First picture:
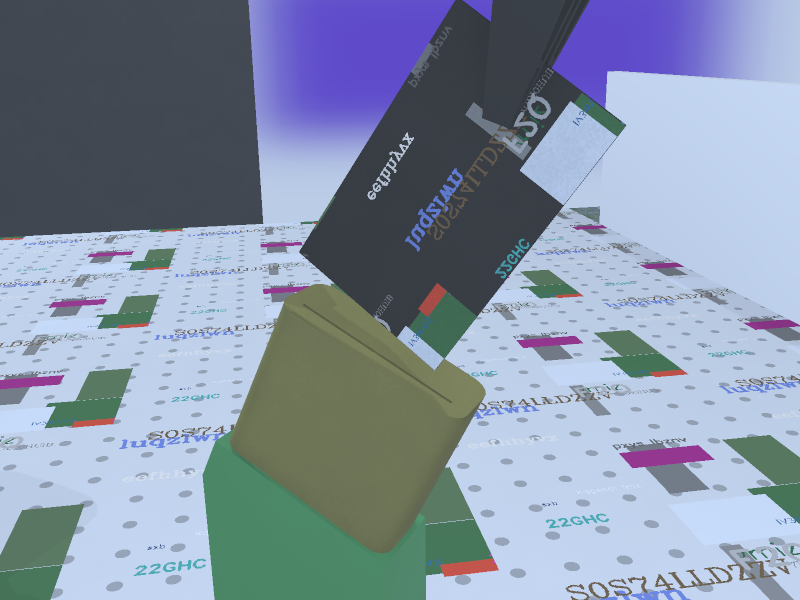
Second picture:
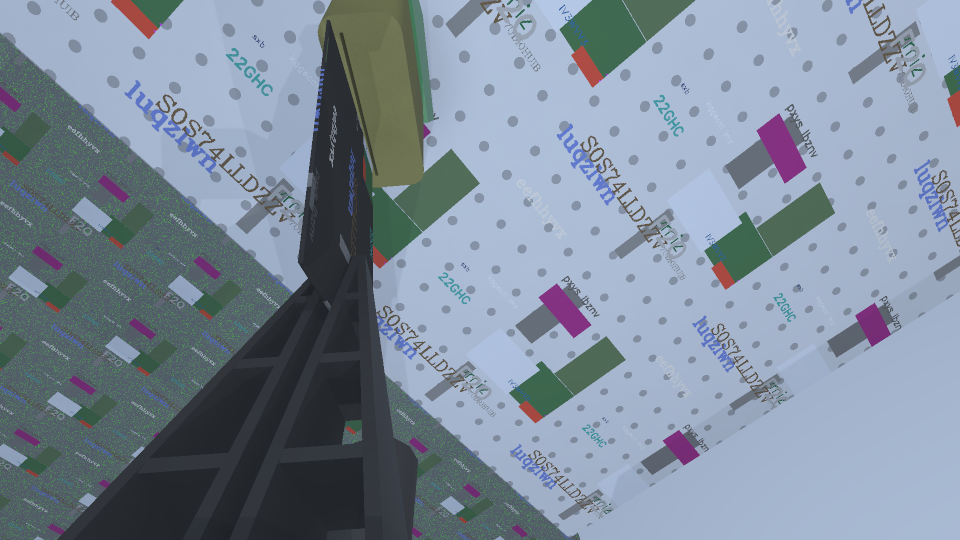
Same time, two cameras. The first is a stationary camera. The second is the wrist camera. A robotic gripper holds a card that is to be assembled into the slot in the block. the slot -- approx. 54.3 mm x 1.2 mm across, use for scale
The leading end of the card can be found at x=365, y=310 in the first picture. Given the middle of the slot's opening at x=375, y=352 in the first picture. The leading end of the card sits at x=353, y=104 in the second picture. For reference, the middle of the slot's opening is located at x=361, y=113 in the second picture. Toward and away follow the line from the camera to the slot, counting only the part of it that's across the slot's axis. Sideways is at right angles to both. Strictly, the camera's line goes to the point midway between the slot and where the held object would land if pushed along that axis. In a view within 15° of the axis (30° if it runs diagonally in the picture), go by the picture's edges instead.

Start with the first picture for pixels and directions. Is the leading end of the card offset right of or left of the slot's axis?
Left
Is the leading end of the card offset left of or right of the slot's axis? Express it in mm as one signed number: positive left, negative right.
7.8
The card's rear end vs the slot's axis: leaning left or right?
Right
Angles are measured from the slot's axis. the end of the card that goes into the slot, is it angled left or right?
left
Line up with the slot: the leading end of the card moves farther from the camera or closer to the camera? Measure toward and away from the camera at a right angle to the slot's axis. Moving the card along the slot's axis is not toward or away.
Closer
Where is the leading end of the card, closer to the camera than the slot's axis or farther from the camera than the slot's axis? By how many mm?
Farther, 2.6 mm
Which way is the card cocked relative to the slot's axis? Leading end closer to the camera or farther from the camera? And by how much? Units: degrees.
0 deg
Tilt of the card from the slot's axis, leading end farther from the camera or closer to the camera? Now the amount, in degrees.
0 deg
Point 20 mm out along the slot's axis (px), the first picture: x=401, y=297
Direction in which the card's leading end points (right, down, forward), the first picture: [-0.52, 0.73, 0.44]
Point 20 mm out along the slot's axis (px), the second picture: x=355, y=141
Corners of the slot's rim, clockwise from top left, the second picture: x=340, y=36, x=343, y=36, x=377, y=173, x=375, y=173
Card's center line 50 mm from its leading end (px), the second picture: x=349, y=213
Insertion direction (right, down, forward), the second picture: [-0.10, -0.72, 0.68]
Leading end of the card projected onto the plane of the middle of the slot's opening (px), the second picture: x=356, y=91
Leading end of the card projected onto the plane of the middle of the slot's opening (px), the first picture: x=353, y=337
